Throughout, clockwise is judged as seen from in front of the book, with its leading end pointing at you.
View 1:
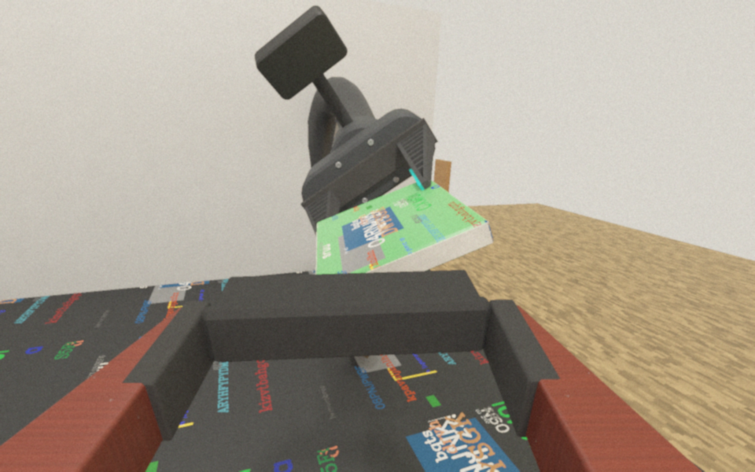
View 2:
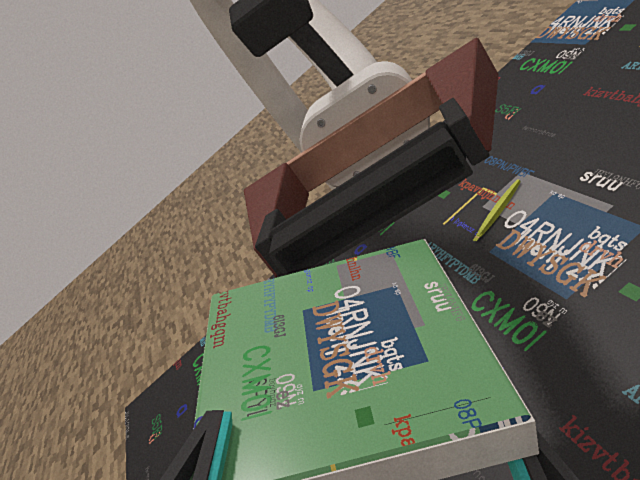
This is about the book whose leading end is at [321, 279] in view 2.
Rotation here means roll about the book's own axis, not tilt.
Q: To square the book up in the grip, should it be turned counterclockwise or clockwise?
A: counterclockwise
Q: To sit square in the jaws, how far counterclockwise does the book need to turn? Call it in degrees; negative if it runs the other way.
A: 13.7
